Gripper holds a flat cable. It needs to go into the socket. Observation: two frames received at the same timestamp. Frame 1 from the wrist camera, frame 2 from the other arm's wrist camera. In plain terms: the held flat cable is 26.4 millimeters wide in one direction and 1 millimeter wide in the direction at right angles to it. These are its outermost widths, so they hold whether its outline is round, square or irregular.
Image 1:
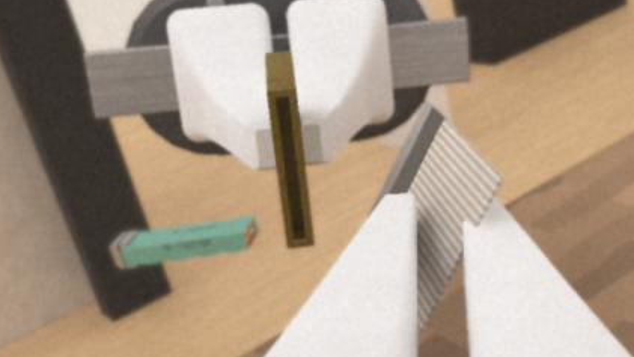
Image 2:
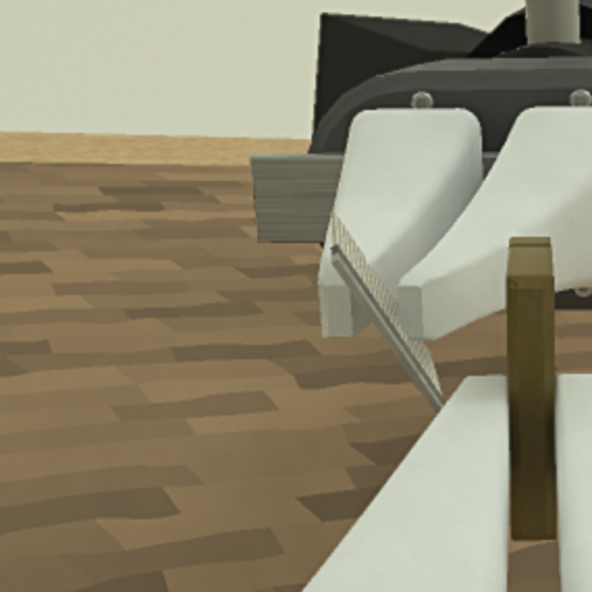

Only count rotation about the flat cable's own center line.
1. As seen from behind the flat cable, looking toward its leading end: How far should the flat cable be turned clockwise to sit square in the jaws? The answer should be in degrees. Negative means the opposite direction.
-30
